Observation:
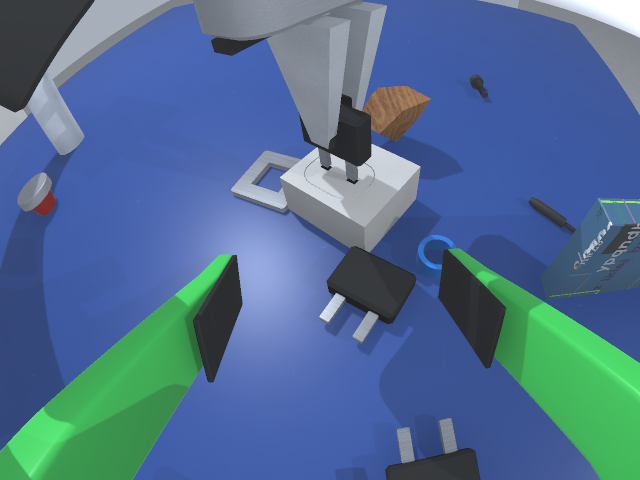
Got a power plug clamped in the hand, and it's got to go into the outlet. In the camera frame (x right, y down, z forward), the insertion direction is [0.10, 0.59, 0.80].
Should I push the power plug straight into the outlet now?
Yes. It's lined up and straight, so guide it straight in.
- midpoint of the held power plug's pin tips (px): (338, 171)
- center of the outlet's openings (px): (339, 173)
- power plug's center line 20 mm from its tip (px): (336, 147)
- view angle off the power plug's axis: 47 deg
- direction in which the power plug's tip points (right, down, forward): [0.10, 0.59, 0.80]
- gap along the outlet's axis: 1.8 mm
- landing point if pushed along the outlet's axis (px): (339, 173)
